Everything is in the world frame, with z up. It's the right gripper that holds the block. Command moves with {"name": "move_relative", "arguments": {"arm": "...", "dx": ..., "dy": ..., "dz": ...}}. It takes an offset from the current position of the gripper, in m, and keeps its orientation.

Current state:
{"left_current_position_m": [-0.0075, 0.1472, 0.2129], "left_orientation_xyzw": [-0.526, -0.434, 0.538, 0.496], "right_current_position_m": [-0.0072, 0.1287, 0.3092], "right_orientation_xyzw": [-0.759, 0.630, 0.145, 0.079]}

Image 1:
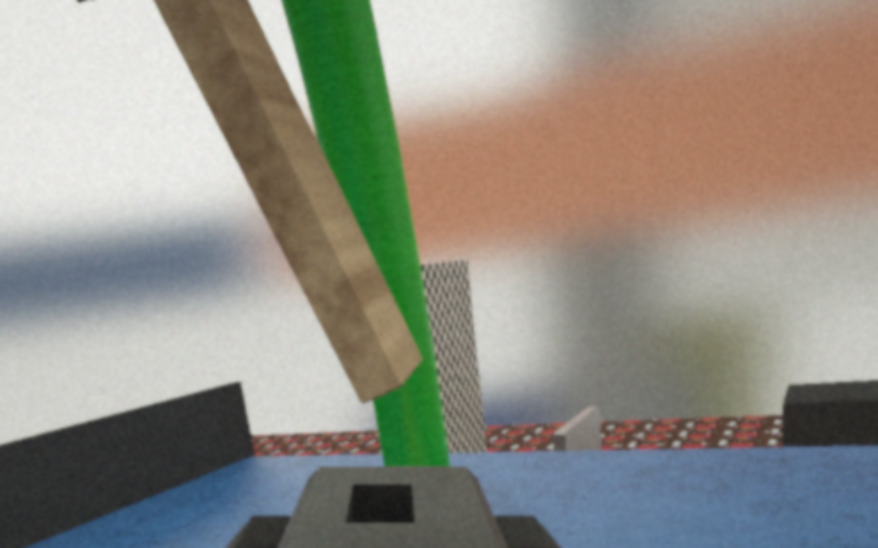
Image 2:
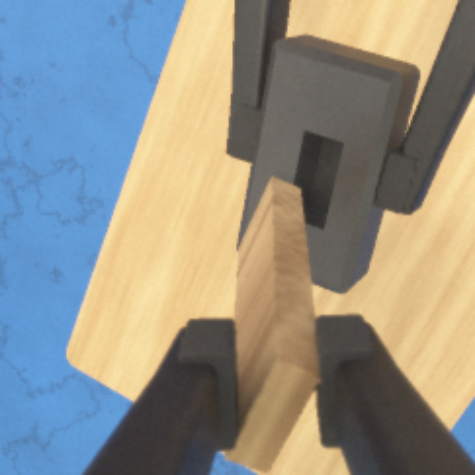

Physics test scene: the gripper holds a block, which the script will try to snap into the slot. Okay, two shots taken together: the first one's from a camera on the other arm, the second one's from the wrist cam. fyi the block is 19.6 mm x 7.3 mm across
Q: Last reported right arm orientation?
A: [-0.759, 0.630, 0.145, 0.079]

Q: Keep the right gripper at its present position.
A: {"name": "move_relative", "arguments": {"arm": "right", "dx": 0.0000, "dy": 0.0000, "dz": 0.0000}}
